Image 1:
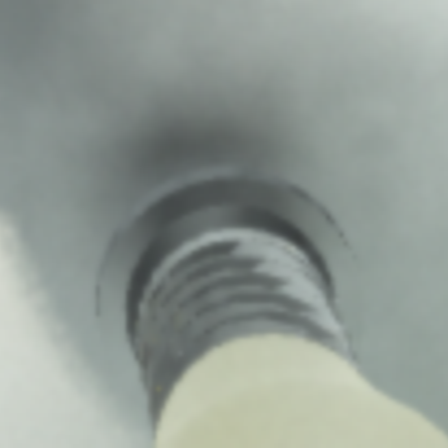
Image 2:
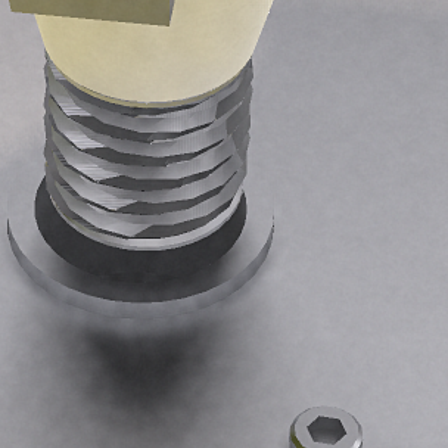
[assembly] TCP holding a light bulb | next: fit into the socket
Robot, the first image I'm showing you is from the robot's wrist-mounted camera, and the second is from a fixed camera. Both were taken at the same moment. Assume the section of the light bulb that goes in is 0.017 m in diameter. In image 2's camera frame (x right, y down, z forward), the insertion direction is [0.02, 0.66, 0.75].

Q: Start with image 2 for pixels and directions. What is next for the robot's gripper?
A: It's lined up and straight, so slide it straight in.

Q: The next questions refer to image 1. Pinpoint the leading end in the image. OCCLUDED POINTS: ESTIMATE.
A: (235, 323)

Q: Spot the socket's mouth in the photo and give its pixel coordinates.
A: (231, 311)

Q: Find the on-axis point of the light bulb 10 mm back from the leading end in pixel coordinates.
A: (255, 394)

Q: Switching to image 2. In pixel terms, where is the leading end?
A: (145, 185)

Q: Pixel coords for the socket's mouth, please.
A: (140, 206)

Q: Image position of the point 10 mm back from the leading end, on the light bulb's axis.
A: (147, 95)

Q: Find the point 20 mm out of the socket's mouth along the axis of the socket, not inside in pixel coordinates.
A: (143, 23)

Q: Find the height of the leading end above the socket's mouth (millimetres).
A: 3 mm

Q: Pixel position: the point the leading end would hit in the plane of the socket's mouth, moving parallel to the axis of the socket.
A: (144, 207)

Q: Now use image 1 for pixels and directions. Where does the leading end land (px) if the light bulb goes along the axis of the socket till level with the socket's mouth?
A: (231, 306)
